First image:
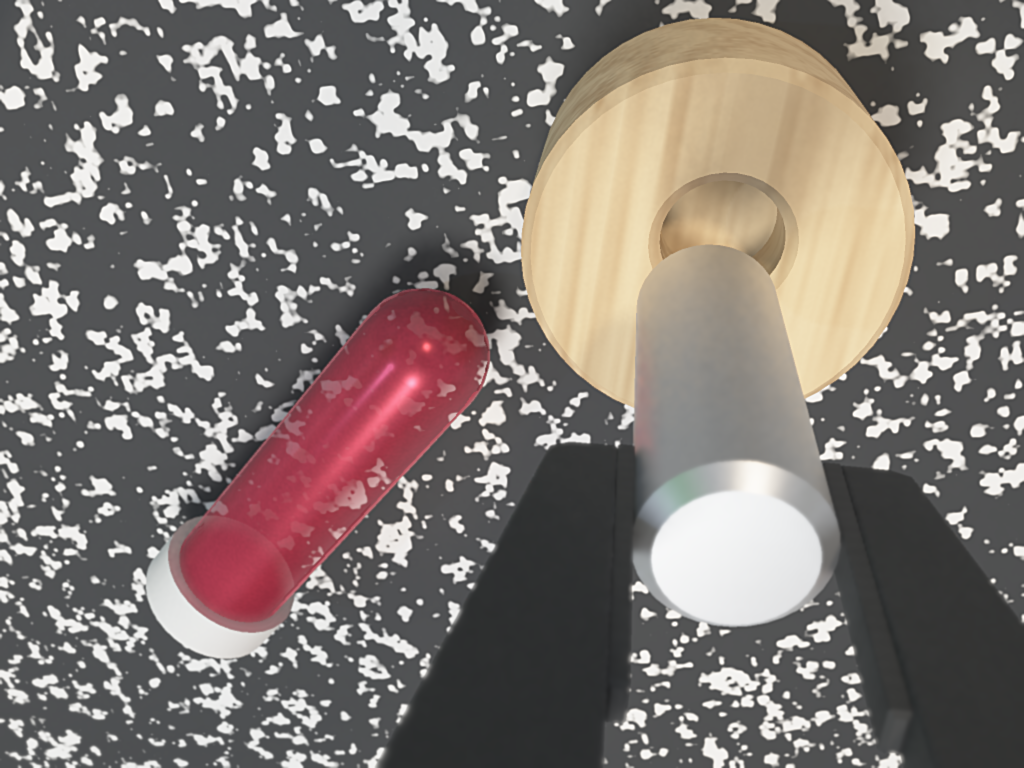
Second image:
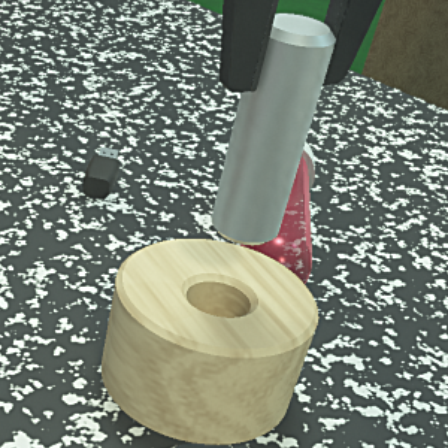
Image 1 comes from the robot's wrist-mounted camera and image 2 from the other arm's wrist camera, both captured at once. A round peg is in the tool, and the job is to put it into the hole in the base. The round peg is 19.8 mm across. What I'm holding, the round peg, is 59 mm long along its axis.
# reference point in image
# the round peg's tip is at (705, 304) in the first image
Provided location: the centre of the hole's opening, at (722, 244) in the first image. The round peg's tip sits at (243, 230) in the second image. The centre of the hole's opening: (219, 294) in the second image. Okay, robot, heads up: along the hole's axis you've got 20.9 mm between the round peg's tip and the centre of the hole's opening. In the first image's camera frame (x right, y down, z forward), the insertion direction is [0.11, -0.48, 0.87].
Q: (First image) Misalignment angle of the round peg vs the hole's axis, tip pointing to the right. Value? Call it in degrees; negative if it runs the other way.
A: 0.0
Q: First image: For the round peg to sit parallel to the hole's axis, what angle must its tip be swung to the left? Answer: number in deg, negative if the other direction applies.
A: 0.0
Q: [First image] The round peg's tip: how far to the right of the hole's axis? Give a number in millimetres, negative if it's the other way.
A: -4
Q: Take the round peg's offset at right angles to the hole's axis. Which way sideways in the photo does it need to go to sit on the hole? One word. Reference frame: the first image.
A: right
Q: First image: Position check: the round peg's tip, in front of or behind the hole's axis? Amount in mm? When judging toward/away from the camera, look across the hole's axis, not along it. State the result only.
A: 0 mm
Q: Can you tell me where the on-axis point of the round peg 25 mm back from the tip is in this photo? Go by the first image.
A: (715, 388)
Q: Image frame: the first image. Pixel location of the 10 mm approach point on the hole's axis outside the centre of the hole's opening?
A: (726, 268)
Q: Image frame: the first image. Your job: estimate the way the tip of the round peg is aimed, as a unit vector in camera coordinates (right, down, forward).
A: [0.11, -0.48, 0.87]
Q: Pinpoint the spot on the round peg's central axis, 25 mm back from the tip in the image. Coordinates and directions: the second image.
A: (264, 150)
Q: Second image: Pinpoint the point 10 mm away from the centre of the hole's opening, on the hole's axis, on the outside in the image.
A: (227, 266)
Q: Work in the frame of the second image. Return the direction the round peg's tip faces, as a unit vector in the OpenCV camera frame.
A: [-0.11, 0.76, 0.64]
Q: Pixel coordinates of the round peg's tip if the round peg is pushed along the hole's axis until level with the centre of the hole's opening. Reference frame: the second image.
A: (227, 290)
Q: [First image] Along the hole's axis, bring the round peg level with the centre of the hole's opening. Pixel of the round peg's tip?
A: (699, 250)
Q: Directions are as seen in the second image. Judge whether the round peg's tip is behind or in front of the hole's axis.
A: behind
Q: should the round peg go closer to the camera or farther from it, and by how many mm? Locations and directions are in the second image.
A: closer to the camera, 3 mm
